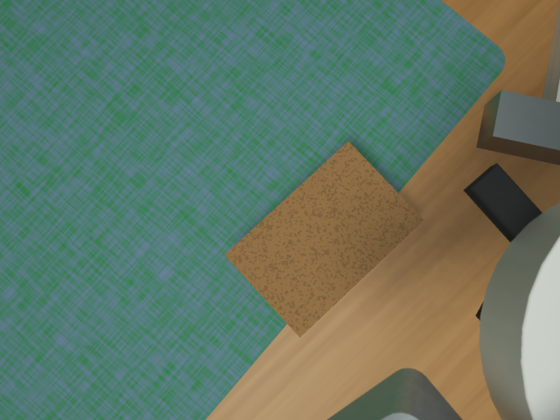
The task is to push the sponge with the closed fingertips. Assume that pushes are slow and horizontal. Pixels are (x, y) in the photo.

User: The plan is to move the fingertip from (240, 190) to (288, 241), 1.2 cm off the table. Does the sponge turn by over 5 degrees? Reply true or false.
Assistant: true
